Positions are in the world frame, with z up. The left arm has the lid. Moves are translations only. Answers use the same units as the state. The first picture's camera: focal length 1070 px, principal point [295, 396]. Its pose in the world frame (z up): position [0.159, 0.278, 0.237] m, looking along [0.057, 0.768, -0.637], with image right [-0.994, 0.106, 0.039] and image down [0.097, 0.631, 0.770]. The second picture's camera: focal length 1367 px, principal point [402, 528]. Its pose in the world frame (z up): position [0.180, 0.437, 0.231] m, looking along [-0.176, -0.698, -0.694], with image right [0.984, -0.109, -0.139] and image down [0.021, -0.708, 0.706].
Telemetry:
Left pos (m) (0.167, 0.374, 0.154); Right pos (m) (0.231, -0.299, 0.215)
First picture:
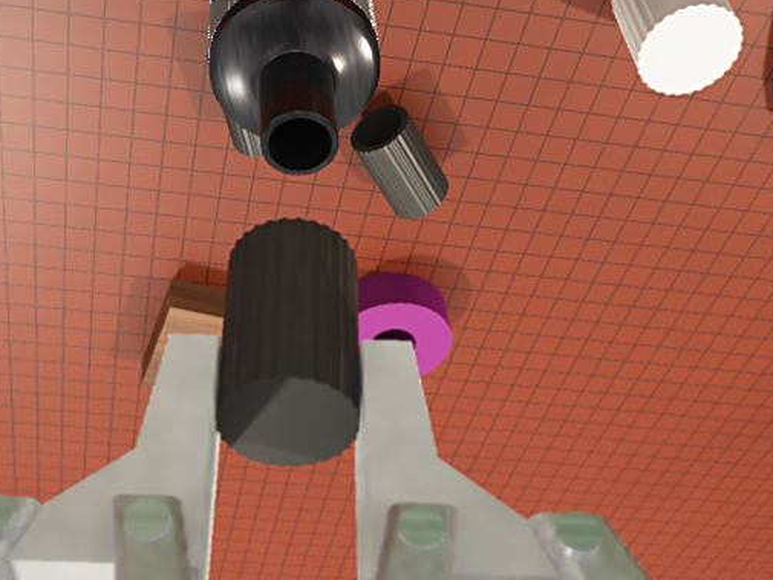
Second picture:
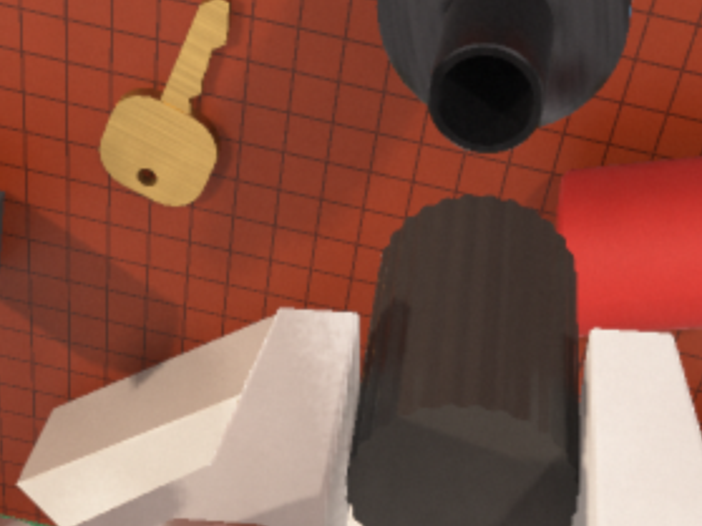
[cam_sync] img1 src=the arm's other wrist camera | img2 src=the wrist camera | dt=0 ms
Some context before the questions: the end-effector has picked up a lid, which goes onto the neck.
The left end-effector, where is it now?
(0.167, 0.374, 0.154)
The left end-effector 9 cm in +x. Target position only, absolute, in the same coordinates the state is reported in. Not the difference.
(0.257, 0.374, 0.154)
